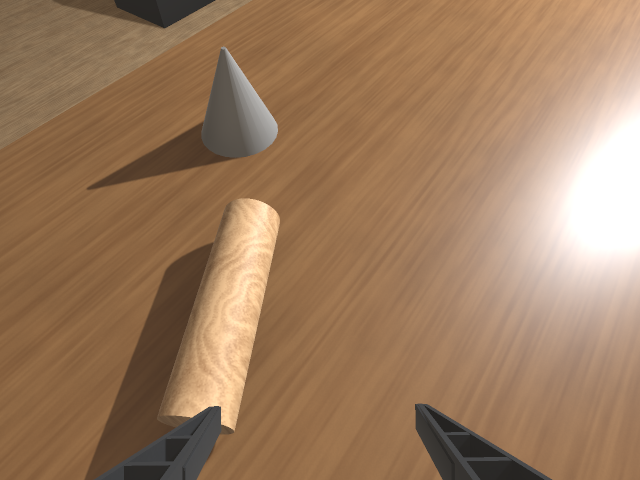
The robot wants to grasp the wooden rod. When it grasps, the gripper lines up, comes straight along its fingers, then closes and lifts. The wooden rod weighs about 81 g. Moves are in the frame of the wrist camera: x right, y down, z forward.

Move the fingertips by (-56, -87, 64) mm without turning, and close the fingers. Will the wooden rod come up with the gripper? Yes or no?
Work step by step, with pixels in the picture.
Open fingertips: (140, 193) and (276, 191)
Their height above the table: 73 mm
Way in: clear.
Between the pads: nothing. They close 41 mm short of it.
Answer: No

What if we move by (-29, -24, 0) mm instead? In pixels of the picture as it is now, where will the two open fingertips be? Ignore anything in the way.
(139, 350) and (333, 348)

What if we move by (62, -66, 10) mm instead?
(389, 233) and (570, 232)

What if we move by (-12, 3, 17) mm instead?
(200, 409) and (374, 406)
